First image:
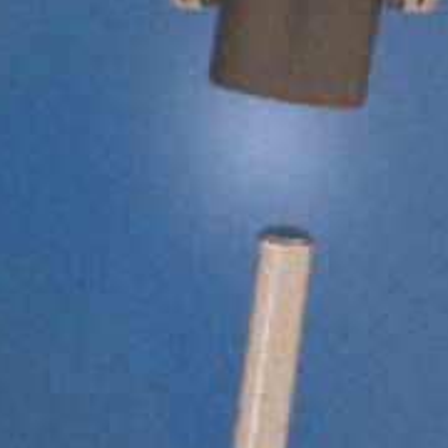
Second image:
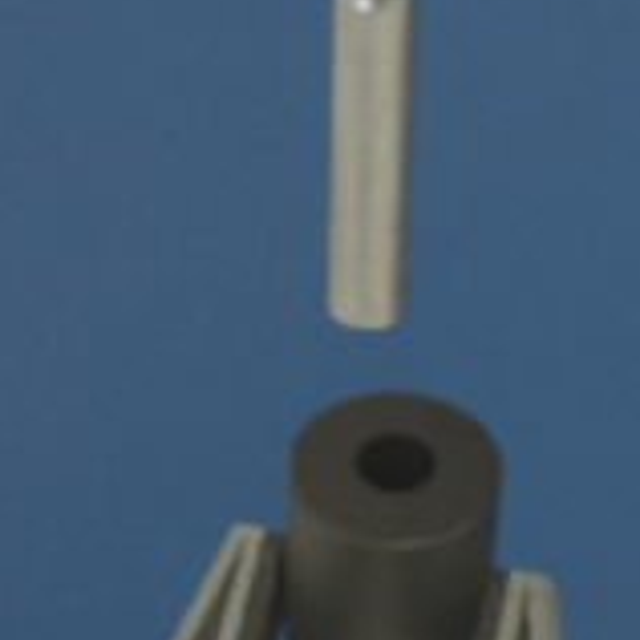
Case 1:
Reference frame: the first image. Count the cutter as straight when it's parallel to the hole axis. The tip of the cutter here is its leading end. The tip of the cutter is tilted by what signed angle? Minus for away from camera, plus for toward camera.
+4°
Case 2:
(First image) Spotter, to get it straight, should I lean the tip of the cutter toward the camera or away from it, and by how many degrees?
Away from the camera, 4°
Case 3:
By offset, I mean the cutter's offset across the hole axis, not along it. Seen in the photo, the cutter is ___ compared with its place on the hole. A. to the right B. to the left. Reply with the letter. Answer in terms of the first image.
A
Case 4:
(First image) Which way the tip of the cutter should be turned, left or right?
It should be turned to the right.
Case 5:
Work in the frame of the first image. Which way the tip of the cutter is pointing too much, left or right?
It points too much to the left.
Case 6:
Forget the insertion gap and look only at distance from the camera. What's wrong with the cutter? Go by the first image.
Too close to the camera.
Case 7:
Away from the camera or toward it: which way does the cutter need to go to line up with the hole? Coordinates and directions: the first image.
away
